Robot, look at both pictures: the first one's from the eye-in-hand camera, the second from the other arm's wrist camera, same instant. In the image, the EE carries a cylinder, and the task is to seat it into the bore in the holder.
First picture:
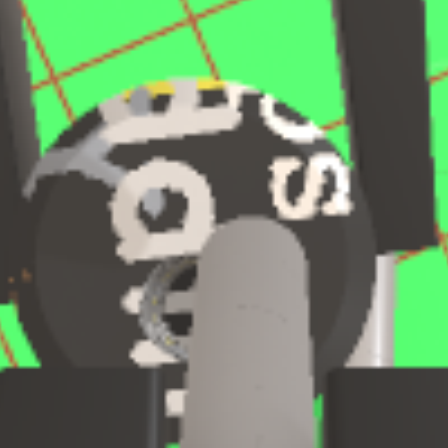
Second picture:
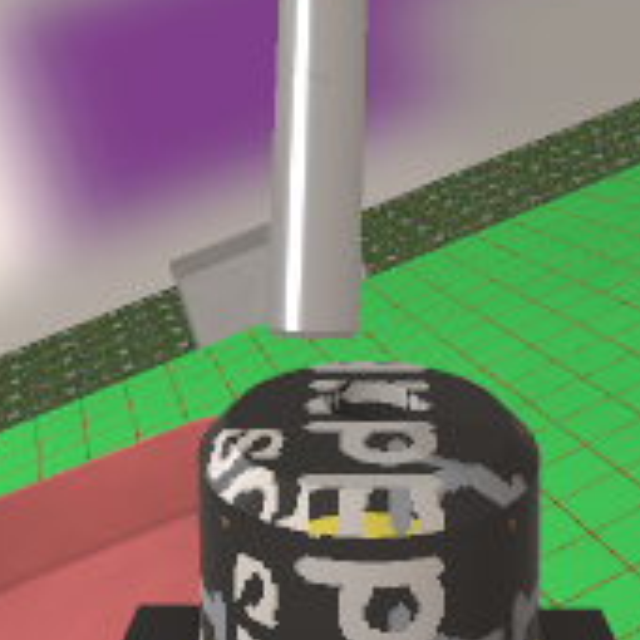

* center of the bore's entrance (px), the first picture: [193, 307]
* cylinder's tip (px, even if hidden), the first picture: [251, 266]
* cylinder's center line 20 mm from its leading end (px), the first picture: [250, 355]
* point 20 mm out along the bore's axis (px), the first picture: [179, 306]
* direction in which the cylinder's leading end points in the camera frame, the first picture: [-0.01, -0.35, 0.94]
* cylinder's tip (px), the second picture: [312, 336]
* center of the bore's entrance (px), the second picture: [370, 400]
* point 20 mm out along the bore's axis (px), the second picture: [369, 174]
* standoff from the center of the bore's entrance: 6.6 mm
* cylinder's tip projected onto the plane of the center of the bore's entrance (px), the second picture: [312, 411]
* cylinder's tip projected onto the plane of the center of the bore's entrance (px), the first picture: [253, 268]
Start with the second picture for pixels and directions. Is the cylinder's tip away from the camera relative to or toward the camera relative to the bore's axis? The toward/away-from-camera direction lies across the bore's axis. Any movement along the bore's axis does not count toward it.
toward
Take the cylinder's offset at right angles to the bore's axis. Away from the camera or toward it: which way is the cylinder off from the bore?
toward
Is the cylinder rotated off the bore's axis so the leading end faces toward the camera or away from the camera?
toward
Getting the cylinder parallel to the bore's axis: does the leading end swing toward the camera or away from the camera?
away
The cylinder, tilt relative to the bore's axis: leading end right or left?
left
